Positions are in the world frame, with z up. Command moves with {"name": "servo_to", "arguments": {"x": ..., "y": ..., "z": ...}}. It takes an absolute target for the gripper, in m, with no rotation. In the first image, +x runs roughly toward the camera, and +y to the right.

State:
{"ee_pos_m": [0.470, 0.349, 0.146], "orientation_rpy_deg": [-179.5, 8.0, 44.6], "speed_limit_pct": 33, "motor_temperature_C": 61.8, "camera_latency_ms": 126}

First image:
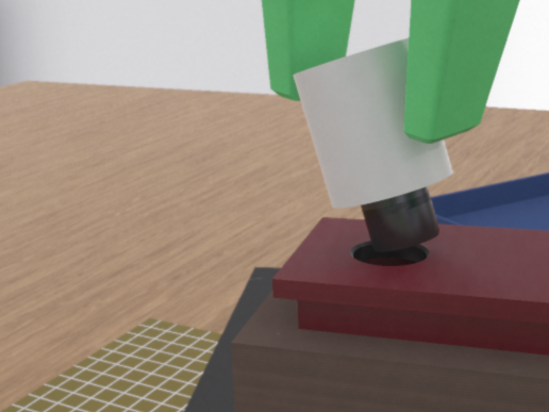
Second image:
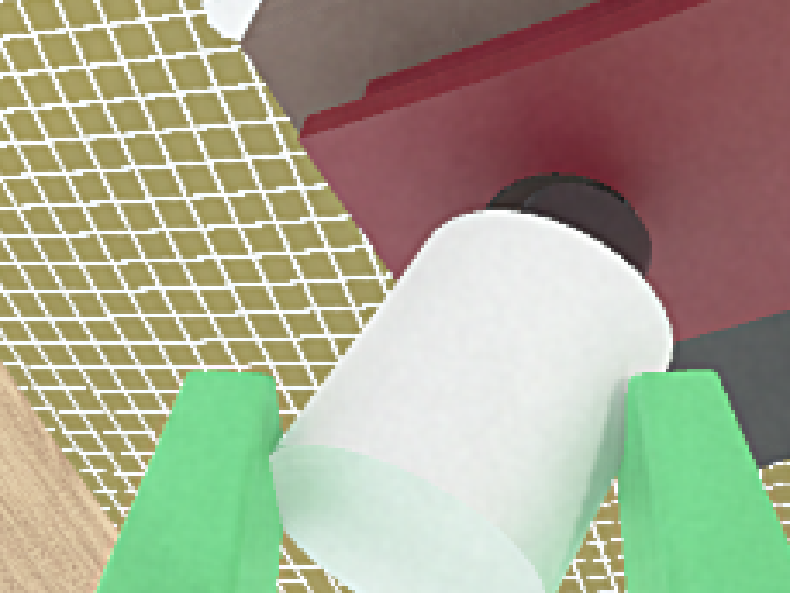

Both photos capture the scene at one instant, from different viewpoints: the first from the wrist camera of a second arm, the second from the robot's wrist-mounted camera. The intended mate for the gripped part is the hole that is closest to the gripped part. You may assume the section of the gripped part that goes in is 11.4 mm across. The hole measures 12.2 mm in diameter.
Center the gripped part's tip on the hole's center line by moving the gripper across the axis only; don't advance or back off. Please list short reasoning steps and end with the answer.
Now at [0.470, 0.349, 0.146]
Move by [0.000, -0.003, 0.000]
x: 0.470 + 0.000 = 0.470
y: 0.349 - 0.003 = 0.346
z: 0.146 + 0.000 = 0.146
Final answer: {"name": "servo_to", "arguments": {"x": 0.470, "y": 0.346, "z": 0.146}}
